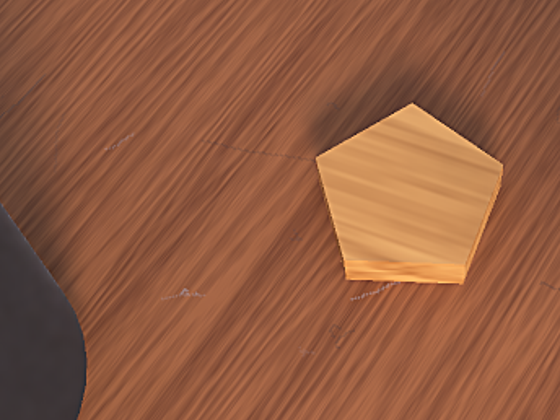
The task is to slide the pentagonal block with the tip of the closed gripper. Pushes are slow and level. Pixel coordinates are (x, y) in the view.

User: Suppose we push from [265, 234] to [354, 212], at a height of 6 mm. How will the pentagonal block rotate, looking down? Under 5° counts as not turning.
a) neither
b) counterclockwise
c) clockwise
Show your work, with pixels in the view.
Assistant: In the view, it goes mostly right.
The center of mass is at [408, 199].
The push's line passes through the center of mass.
Pushing right, through the center of mass, slides it with almost no turn.
Answer: a
